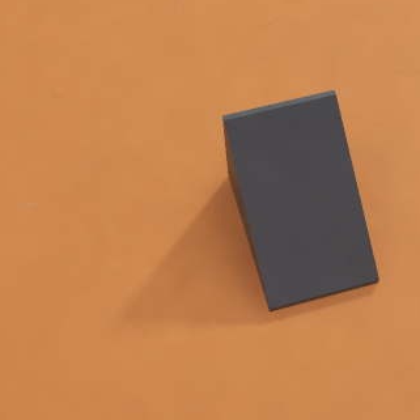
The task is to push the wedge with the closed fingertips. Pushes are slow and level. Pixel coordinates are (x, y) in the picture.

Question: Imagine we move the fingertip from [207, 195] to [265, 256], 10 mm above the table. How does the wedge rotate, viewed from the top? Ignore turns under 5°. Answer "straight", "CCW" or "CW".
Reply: CCW
